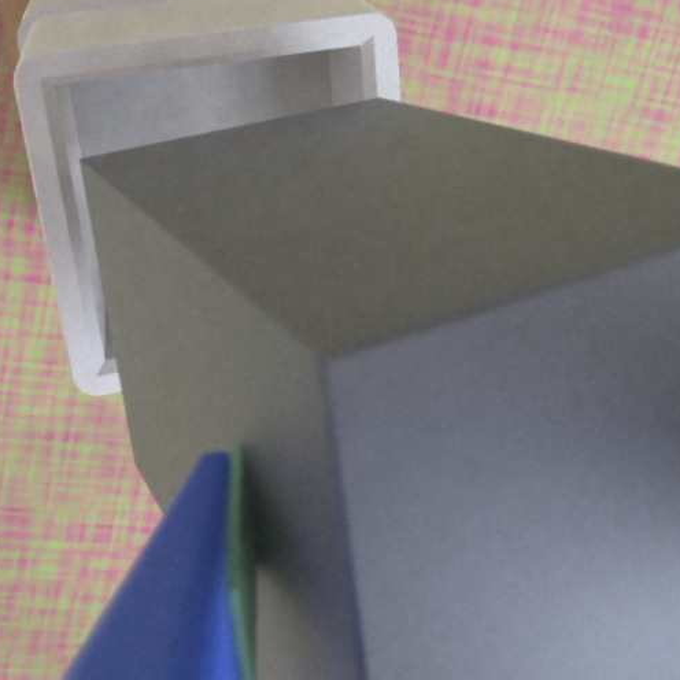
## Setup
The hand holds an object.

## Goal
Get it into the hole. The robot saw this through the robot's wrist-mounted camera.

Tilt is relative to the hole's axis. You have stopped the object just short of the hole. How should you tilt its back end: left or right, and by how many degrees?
Left, 14.4°
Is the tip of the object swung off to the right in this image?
No.
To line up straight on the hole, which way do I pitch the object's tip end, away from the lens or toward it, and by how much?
Toward the lens, 4.3°
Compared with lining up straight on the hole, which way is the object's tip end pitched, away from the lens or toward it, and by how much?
Away from the lens, 4.3°
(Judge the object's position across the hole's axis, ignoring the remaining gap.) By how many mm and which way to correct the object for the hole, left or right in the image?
1.1 mm left
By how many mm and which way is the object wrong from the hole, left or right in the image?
1.1 mm right
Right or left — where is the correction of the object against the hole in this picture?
Left
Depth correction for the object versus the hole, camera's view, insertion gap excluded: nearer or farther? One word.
nearer
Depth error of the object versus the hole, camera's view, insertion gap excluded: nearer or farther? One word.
farther
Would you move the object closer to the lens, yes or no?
Yes
